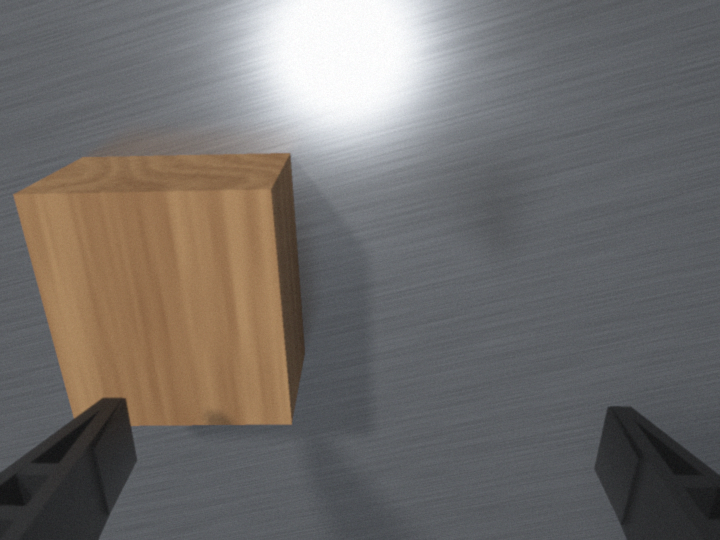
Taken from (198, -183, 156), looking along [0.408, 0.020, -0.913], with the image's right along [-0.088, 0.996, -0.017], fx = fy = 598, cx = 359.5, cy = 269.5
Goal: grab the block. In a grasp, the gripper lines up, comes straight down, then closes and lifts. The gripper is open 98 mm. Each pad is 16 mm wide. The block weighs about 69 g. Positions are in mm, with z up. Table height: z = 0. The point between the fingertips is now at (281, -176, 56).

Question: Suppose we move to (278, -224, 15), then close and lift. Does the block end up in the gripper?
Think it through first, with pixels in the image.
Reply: Open fingertips: (10, 308) and (373, 314)
Their height above the table: 15 mm
Way in: clear.
The fingers overlap it by 19 mm from their tips.
Width at the pads: 55 mm
Once gripped, the pads press on it head-on.
Weight: about 69 g
Center of mass: (184, 287), 8 mm horizontally from the middle of where it's gripped
The pads can hold that.
Answer: Yes
